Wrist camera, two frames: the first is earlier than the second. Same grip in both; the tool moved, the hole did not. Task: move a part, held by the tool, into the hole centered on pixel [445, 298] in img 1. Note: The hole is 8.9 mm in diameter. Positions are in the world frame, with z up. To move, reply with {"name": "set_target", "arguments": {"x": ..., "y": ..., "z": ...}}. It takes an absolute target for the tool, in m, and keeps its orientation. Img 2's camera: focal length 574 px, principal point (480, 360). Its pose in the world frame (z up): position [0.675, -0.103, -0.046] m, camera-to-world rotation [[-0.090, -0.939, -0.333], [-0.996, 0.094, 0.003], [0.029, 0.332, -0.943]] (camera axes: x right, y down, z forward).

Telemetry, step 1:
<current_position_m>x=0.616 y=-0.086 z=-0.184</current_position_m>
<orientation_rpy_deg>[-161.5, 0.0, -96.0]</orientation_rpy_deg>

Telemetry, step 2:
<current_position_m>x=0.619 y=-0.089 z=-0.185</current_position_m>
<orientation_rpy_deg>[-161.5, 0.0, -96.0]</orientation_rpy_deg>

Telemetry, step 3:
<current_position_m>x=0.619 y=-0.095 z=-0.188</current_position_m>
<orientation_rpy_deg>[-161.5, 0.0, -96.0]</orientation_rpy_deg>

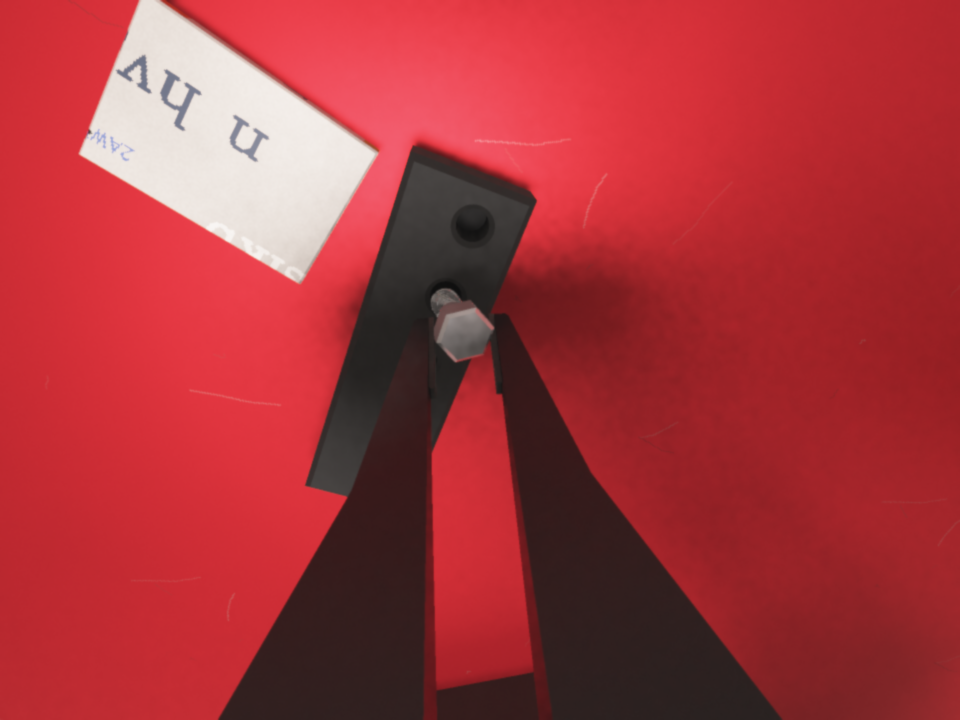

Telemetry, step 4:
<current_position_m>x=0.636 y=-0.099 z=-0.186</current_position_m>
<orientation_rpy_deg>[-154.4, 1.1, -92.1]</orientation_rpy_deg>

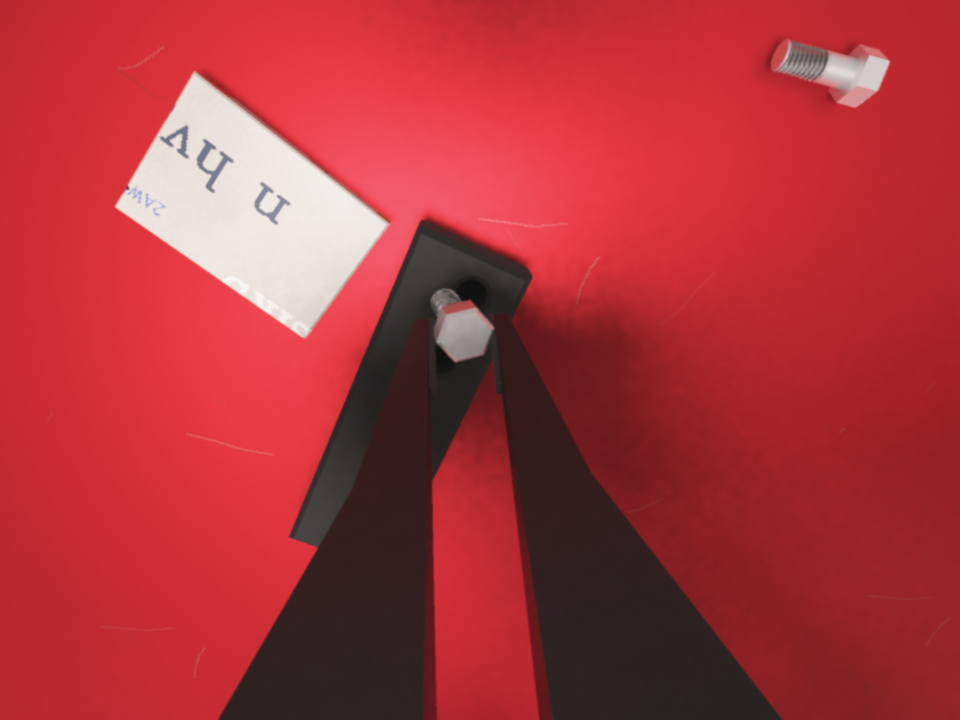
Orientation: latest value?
[-154.4, 1.1, -92.1]
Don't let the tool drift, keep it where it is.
{"name": "set_target", "arguments": {"x": 0.636, "y": -0.099, "z": -0.186}}
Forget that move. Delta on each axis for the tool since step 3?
x=0.017 y=-0.004 z=0.002
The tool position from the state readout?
x=0.636 y=-0.099 z=-0.186
